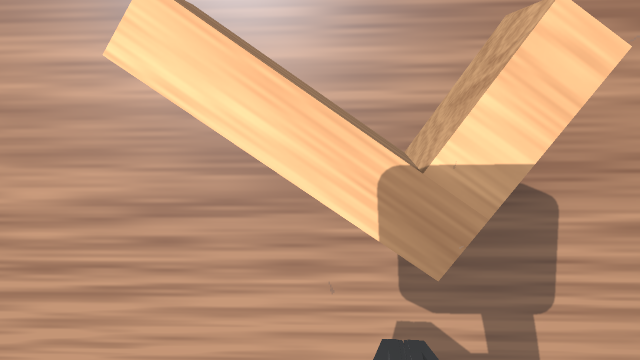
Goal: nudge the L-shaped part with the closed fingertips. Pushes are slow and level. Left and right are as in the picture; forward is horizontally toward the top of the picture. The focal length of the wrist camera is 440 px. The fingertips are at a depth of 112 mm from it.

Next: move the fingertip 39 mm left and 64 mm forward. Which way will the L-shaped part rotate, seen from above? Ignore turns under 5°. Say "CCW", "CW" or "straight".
CW

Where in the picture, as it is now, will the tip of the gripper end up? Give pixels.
(239, 88)

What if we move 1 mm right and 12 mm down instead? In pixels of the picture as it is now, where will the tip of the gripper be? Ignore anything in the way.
(399, 321)
